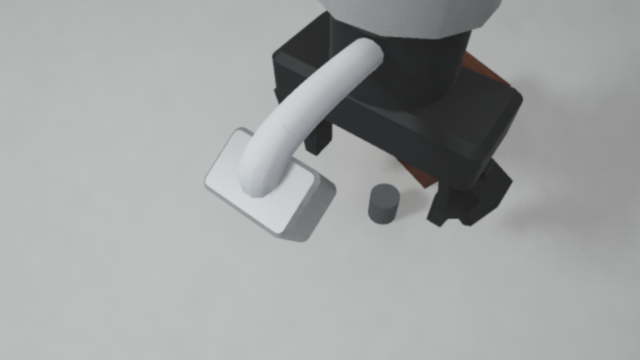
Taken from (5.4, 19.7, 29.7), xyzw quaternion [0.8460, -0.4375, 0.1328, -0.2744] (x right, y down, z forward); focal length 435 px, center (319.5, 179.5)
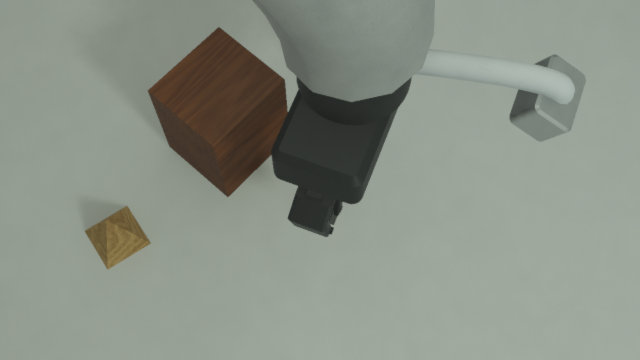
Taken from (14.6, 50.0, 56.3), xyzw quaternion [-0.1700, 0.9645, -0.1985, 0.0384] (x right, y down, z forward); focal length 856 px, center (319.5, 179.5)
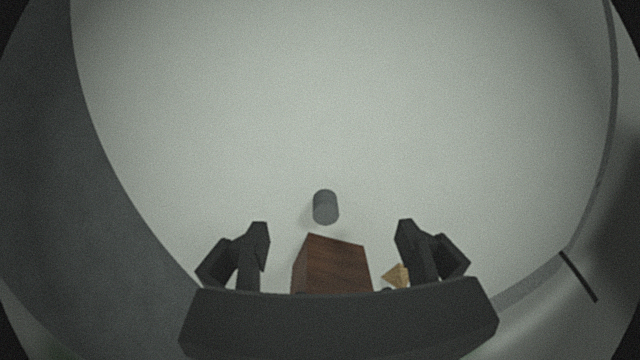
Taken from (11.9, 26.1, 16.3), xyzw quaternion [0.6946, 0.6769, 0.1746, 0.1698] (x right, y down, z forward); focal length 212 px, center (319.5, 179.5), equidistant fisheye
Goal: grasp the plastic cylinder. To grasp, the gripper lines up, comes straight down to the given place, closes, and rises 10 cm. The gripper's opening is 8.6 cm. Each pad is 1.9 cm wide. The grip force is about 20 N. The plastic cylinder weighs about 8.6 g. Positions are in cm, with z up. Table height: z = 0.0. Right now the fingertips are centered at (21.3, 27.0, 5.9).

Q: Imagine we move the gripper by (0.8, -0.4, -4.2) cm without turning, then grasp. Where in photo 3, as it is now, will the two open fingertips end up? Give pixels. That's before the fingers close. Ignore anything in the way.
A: (274, 205) and (375, 204)

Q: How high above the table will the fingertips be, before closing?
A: 1.6 cm

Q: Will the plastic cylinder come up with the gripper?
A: Yes.

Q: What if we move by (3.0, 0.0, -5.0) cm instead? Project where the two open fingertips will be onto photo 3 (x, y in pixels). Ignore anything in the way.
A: (283, 220) and (374, 218)

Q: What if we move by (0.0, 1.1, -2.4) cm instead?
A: (289, 210) and (399, 208)
